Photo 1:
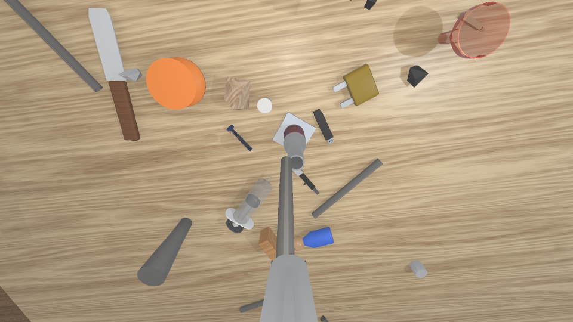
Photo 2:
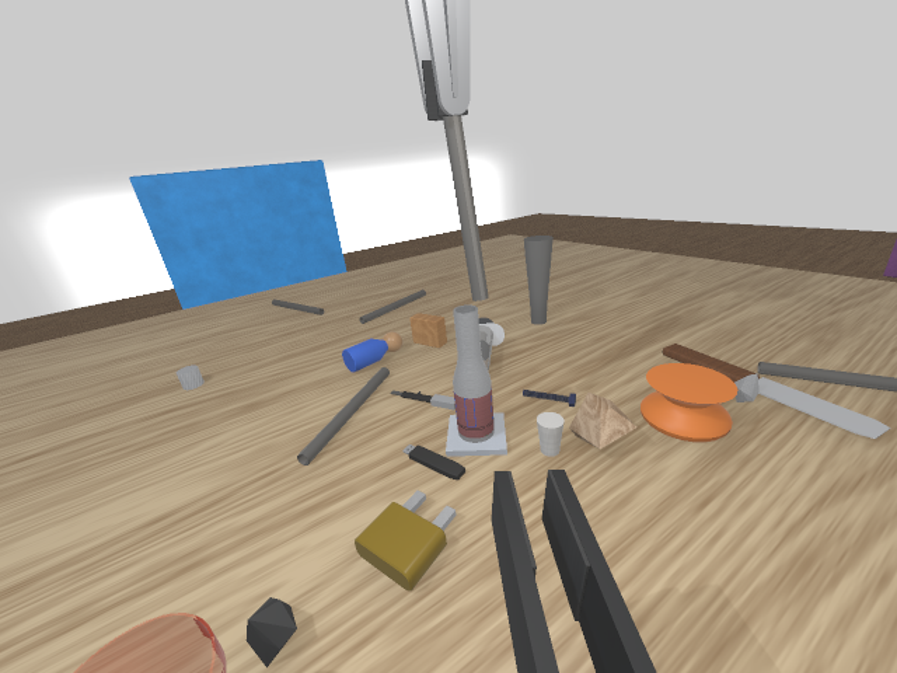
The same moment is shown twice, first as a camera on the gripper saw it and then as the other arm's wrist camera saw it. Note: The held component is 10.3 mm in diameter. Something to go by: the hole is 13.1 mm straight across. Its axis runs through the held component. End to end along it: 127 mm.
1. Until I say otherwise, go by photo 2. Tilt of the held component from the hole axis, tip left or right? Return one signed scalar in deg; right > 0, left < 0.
4.6

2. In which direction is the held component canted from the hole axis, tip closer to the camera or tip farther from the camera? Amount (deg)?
8.5 degrees closer

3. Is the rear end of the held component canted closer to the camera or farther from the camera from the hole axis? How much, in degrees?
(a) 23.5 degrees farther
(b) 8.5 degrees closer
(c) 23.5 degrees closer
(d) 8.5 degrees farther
d

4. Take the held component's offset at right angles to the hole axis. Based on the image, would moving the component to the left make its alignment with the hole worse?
No

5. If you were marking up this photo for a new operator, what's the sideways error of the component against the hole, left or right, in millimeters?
Right, 10.1 mm
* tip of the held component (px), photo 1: (286, 161)
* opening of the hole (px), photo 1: (296, 162)
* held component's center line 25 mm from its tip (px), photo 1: (286, 177)
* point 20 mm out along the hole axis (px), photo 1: (296, 172)
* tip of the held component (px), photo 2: (480, 299)
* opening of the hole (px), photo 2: (465, 309)
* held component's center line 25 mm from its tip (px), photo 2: (474, 259)
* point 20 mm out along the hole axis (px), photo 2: (462, 278)
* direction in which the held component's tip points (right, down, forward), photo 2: [0.17, 0.95, 0.26]
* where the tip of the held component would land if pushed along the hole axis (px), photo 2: (481, 307)
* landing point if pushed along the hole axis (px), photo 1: (286, 158)

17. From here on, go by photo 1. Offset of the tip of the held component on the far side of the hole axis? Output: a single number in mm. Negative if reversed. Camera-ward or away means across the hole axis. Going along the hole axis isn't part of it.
-4.6

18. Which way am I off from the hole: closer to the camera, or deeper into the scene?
Closer to the camera.
